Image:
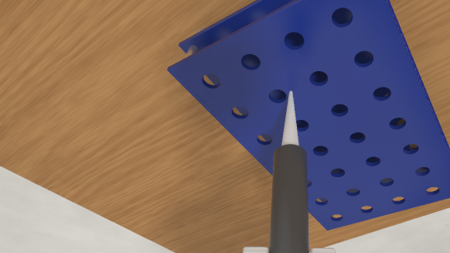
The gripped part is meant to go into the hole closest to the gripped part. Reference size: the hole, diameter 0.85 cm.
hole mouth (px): [277, 96]
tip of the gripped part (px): [290, 92]
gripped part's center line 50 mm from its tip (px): [290, 179]
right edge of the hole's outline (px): [286, 97]
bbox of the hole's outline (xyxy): [268, 89, 286, 103]
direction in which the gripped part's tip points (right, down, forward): [-0.03, -0.75, 0.66]
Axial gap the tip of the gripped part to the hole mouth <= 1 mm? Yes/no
yes
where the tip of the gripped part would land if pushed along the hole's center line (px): [290, 92]
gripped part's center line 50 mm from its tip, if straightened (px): [285, 175]
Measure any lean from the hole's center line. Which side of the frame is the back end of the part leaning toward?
Right
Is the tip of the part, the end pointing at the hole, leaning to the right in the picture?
No
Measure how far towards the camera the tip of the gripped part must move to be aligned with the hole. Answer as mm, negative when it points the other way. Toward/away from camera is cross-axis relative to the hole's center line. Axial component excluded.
-3.5
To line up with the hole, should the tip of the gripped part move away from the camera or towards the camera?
away
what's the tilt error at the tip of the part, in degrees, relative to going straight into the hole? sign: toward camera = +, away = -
+2°
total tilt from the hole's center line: 3°
